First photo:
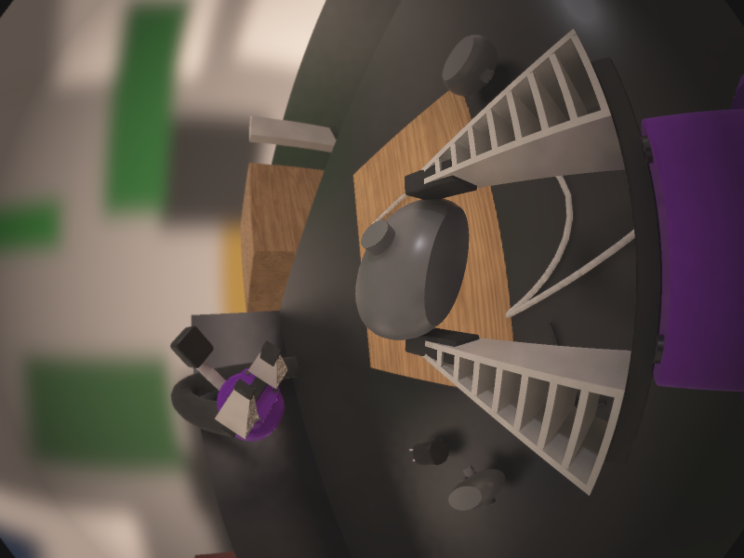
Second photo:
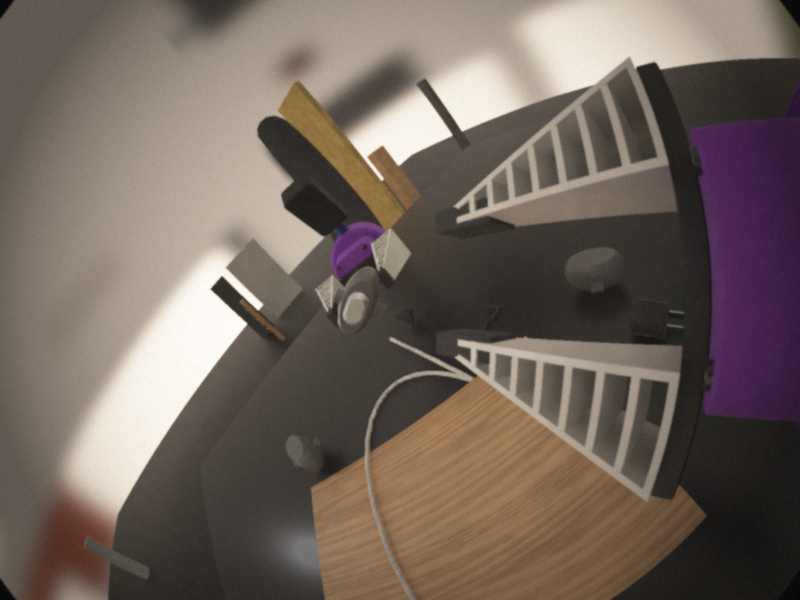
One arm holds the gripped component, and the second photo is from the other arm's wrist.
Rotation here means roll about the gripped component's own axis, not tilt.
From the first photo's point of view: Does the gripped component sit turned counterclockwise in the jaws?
No

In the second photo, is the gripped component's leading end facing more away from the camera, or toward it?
Toward

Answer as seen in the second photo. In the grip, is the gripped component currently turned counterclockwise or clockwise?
Counterclockwise

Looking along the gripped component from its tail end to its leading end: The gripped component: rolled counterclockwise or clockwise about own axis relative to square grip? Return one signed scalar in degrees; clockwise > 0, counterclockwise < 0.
31
